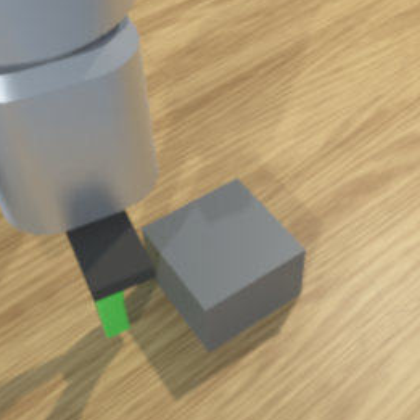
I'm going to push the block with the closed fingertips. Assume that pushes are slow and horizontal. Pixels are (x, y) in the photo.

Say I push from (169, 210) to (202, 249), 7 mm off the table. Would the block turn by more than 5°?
No
